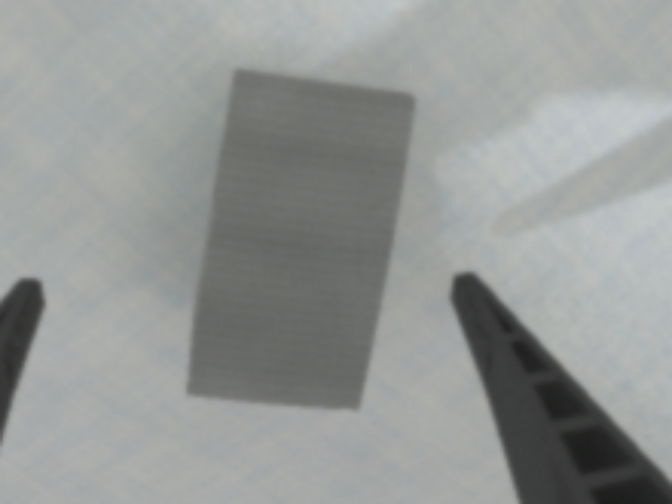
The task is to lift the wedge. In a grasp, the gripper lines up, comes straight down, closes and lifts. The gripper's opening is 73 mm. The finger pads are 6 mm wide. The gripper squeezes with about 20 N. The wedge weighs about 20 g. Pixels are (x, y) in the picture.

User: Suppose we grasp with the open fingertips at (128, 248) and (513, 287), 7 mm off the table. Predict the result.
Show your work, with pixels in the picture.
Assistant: Way in: clear.
The fingers overlap it by 10 mm from their tips.
Width at the pads: 31 mm
Once gripped, the pads press on it head-on.
Weight: about 20 g
Center of mass: (290, 270), 1 mm horizontally from the middle of where it's gripped
The pads can hold that.
Answer: It's held firmly, and lifts cleanly.
